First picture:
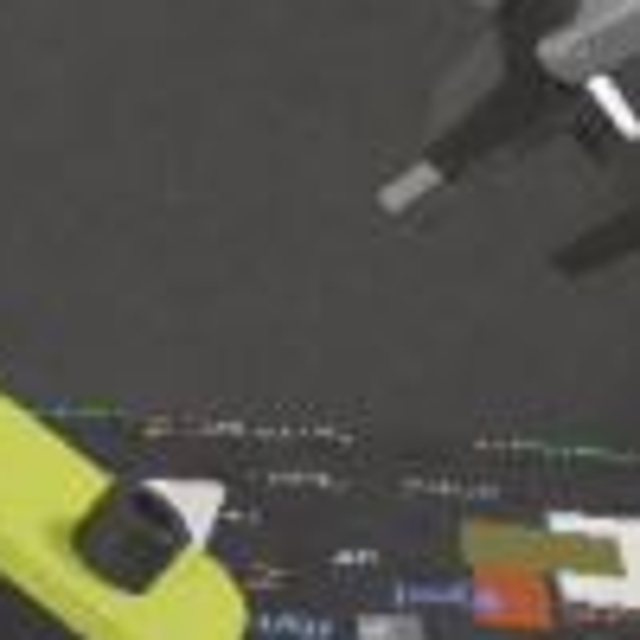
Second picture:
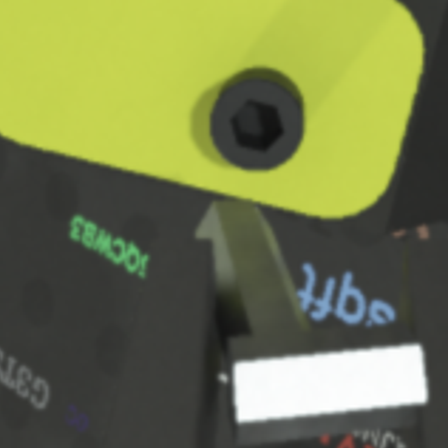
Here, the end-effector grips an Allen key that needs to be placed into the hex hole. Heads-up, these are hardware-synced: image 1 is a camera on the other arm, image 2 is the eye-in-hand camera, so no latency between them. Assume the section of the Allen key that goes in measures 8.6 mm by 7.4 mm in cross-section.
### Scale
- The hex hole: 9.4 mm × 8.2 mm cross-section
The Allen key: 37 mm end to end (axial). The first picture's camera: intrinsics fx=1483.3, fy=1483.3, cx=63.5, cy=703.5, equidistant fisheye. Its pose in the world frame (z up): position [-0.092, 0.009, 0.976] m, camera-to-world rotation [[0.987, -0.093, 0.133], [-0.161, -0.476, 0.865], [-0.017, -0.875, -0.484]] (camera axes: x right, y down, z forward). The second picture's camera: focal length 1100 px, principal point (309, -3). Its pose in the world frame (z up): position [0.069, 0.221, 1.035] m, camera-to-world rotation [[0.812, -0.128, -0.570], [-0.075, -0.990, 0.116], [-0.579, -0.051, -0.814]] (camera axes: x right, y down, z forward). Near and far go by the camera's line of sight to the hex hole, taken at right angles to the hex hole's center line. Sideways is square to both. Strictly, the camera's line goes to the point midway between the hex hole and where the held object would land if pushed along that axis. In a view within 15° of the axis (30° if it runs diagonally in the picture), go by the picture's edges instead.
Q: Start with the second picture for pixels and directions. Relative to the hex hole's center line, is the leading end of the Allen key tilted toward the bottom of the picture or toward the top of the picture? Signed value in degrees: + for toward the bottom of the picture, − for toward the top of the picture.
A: -5

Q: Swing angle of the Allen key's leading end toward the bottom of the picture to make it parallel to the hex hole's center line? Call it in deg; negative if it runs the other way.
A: +5

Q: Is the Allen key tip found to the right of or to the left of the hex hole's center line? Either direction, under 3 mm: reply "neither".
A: neither

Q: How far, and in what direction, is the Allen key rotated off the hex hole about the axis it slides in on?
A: 14 degrees counterclockwise

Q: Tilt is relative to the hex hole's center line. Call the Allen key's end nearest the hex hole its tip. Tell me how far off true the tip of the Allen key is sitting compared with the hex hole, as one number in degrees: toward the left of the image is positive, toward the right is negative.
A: 11°

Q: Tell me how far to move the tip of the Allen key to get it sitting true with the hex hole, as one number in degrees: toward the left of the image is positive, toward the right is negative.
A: -11°

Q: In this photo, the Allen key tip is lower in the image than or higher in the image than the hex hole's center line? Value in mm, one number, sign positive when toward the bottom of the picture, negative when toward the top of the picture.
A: -2.5

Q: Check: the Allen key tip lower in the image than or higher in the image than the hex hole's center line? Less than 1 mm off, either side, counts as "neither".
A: higher

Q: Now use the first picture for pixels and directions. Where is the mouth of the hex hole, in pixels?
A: (152, 509)

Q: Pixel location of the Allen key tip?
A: (395, 216)

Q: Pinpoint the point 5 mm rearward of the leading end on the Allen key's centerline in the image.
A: (423, 196)

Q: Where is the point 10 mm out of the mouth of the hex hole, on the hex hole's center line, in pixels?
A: (190, 464)

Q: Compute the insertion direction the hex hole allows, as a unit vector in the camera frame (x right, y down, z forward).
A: [-0.57, 0.64, 0.52]

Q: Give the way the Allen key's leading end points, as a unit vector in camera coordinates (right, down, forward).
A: [-0.71, 0.48, 0.51]

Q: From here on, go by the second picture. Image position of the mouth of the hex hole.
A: (257, 126)

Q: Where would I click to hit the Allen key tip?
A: (232, 229)

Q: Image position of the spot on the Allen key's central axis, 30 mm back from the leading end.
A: (277, 371)

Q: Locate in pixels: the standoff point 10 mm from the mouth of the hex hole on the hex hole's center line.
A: (254, 141)

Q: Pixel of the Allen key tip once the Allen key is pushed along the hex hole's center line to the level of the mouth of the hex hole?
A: (257, 111)

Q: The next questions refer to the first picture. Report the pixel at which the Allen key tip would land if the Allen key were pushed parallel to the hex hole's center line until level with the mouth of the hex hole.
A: (151, 502)

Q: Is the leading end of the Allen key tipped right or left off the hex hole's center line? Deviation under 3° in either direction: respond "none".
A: left

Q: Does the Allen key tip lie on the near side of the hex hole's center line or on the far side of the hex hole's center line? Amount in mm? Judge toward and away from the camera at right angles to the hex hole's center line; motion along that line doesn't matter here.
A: far side, 2.4 mm

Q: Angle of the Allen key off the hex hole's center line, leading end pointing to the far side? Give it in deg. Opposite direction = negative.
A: +1
